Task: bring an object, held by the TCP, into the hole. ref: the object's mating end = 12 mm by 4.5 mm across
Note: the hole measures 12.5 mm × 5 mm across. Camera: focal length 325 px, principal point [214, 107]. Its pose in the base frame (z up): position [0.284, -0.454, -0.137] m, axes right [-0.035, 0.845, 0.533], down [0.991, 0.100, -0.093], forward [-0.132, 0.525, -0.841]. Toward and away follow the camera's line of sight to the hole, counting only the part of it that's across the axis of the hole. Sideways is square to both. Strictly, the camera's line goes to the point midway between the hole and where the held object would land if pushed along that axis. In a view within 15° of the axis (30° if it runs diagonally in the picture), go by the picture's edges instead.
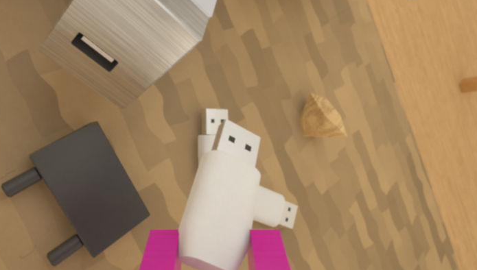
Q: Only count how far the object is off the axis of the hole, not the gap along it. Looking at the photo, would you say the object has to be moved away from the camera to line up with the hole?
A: No
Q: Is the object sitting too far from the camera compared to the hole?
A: Yes
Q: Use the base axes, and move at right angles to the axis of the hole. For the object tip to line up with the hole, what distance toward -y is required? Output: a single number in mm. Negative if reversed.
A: +40.8
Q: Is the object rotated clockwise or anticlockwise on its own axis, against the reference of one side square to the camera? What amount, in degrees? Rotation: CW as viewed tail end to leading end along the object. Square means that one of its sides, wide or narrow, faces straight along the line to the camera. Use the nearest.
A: 22.6 degrees clockwise
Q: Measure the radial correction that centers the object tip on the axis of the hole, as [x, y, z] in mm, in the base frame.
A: [-16.2, -40.8, -11.2]
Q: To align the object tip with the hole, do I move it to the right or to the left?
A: Left
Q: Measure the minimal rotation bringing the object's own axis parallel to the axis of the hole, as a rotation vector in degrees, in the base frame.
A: [-5, -9, 0]
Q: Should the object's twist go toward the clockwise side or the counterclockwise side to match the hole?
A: clockwise
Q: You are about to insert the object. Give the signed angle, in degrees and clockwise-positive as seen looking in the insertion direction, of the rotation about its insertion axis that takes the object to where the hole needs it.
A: +15.1°
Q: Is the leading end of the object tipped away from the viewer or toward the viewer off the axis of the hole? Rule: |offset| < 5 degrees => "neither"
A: Toward
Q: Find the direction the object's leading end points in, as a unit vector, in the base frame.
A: [-0.81, 0.47, -0.35]
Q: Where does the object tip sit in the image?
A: [239, 131]
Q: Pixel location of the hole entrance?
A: [95, 52]
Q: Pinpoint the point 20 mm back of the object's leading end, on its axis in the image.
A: [224, 192]
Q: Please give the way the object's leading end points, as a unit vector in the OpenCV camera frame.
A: [0.24, -0.73, 0.65]
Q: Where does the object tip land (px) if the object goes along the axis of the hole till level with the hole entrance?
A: [240, 122]
